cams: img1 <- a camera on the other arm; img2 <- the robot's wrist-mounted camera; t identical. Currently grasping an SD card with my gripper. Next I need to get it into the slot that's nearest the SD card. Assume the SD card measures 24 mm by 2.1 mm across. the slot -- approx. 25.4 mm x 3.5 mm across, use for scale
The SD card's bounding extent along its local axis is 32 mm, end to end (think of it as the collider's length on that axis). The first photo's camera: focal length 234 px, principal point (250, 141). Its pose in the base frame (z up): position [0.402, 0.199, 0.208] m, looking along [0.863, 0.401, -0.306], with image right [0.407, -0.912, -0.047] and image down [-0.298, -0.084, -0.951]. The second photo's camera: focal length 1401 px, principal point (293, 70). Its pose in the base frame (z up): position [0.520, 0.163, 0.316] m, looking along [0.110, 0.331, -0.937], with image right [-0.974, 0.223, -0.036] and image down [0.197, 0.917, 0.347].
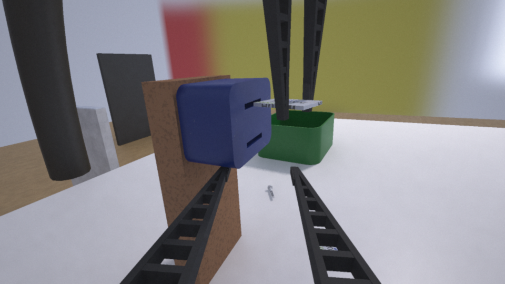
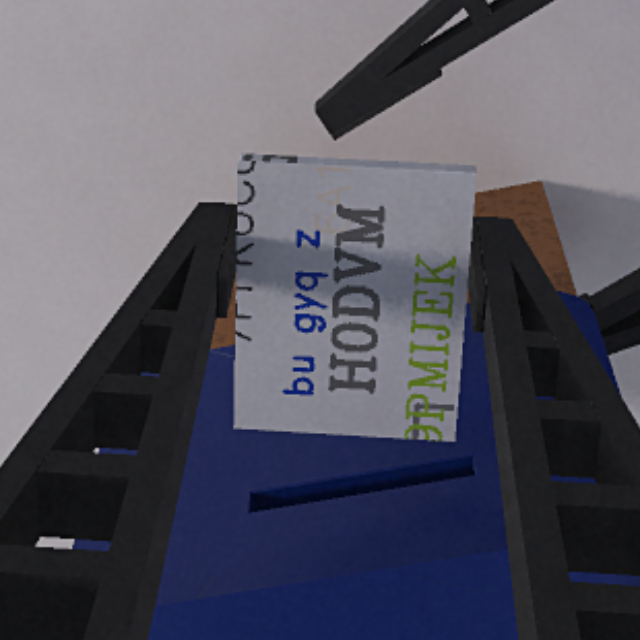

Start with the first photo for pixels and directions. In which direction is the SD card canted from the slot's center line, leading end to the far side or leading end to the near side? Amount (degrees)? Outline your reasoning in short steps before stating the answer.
If it were straight, the SD card would be seen about 69° from end-on
It's seen about 55° from end-on
Its tail end leans 69 - 55 = 14° to the near side, so its leading end points to the far side
So: far side, 14°
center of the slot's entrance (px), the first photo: (253, 103)
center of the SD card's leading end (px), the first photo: (265, 102)
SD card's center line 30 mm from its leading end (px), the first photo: (310, 104)
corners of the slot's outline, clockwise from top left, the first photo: (244, 104), (260, 98), (260, 103), (245, 110)
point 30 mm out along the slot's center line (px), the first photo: (300, 104)
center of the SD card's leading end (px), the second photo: (344, 430)
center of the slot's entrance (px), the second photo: (361, 483)
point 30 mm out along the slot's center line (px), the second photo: (301, 248)
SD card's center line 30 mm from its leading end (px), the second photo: (356, 180)
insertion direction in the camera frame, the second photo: [0.22, 0.92, 0.33]
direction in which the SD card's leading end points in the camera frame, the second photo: [-0.03, 0.94, 0.35]
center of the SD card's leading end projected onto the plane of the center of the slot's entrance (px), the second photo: (359, 490)
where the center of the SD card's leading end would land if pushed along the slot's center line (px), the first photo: (253, 101)
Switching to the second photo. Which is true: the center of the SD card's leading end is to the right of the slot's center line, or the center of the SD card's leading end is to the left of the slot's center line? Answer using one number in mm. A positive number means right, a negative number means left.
-0.4
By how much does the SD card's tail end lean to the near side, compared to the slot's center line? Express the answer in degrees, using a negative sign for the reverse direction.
2
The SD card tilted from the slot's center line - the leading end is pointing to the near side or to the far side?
far side
